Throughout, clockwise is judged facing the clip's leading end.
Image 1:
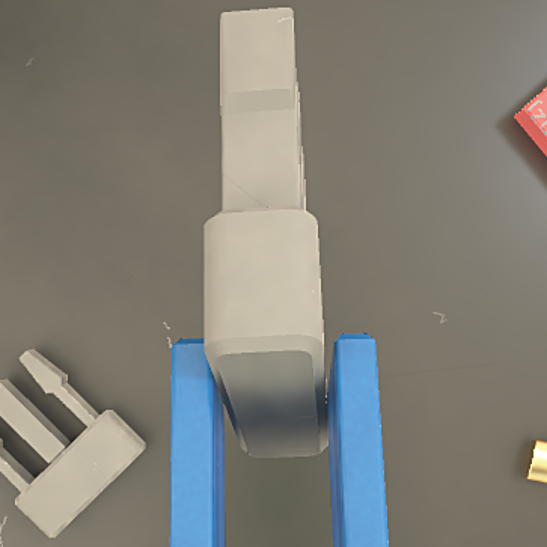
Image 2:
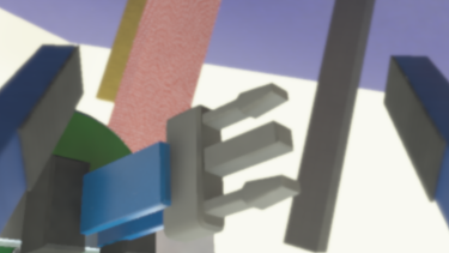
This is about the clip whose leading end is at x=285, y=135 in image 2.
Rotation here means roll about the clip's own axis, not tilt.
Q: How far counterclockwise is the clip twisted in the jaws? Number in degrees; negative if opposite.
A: -4
